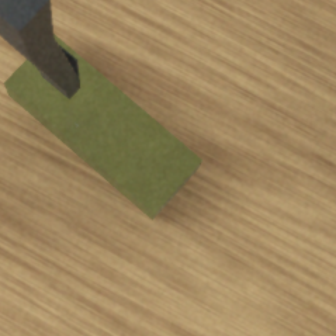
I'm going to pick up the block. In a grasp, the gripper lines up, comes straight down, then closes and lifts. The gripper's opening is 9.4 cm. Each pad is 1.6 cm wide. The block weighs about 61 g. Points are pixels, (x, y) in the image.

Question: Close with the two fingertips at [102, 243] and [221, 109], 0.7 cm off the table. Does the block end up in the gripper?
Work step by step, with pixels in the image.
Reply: Way in: clear.
The fingers overlap it by 1.1 cm from their tips.
Width at the pads: 3.6 cm
Once gripped, the pads press on it head-on.
Weight: about 61 g
Center of mass: [102, 126], 4.0 cm horizontally from the middle of where it's gripped
The pads can hold that.
Answer: Yes
